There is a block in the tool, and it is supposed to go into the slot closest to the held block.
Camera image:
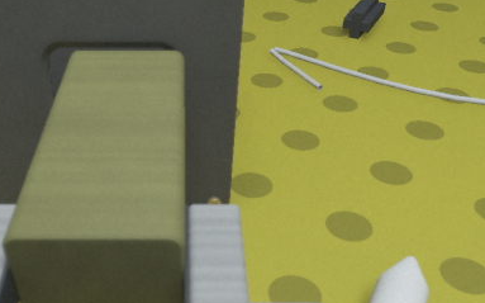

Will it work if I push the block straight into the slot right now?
No. Shift the block 3.9 mm left and 4.0 mm farther from the camera. Then push it straight in.
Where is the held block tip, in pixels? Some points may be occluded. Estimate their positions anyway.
(129, 91)
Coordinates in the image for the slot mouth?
(114, 98)
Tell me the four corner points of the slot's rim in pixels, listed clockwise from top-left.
(44, 48), (176, 48), (177, 142), (60, 142)
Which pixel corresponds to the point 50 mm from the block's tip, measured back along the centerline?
(112, 198)
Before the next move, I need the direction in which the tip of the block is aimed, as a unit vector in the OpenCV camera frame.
[0.00, -0.67, 0.74]
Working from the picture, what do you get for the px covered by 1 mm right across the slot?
3.4
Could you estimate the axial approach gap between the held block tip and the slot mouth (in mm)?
1.8 mm
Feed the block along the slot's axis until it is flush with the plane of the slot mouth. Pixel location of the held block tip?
(130, 89)
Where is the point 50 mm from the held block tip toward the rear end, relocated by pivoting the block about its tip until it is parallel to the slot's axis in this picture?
(112, 198)
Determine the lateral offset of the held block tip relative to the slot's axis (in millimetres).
5.6 mm
